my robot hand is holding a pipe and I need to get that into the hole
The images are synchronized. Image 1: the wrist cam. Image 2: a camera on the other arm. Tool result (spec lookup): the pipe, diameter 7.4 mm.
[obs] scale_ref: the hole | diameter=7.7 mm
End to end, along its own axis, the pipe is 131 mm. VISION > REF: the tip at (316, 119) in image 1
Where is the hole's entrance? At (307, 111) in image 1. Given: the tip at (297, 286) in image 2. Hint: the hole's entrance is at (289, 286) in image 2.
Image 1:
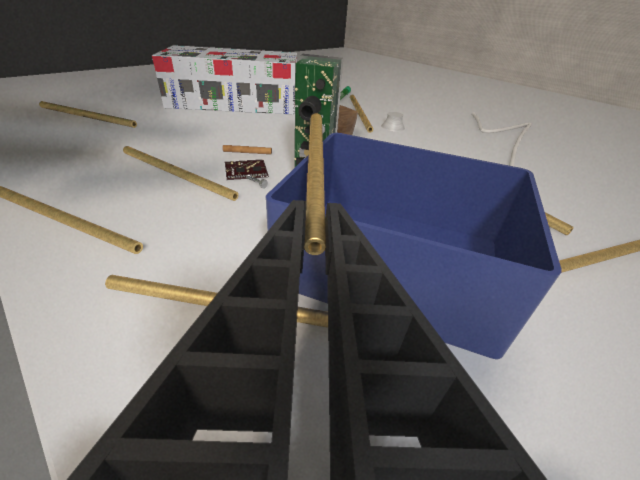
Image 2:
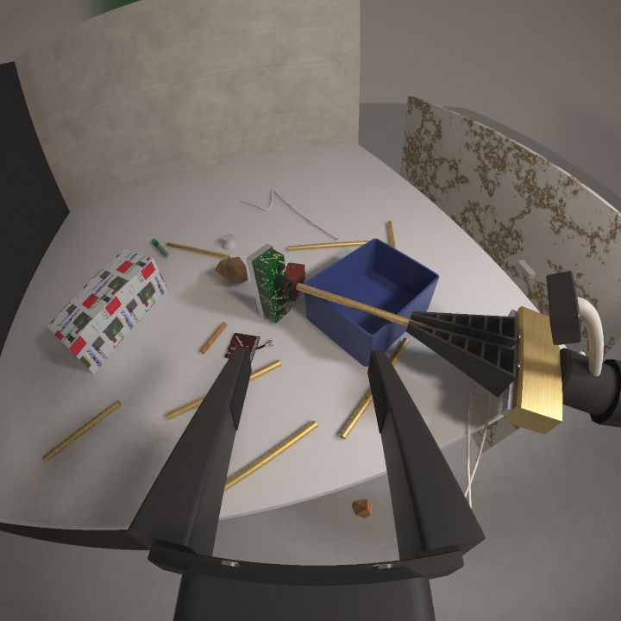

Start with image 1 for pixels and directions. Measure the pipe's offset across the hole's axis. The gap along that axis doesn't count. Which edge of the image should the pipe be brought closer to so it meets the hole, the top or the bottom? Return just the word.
top
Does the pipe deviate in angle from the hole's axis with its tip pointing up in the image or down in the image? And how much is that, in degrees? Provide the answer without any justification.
1° up
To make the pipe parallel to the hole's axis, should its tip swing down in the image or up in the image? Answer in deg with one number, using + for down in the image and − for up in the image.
+1
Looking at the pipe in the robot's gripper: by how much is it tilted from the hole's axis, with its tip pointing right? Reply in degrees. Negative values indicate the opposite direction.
-13
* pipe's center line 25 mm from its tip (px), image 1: (316, 133)
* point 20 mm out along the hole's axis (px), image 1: (298, 121)
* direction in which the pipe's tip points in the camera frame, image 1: [-0.01, -0.62, 0.79]
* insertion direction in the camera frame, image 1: [0.23, -0.59, 0.78]
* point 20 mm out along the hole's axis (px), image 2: (304, 295)
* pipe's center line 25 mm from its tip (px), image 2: (320, 293)
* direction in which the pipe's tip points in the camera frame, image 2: [-0.90, -0.31, 0.32]
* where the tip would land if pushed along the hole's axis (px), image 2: (294, 284)
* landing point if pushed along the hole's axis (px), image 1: (317, 117)
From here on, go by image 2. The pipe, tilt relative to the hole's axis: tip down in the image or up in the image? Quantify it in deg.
11° down
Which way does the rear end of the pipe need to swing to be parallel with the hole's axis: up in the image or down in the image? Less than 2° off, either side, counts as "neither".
down
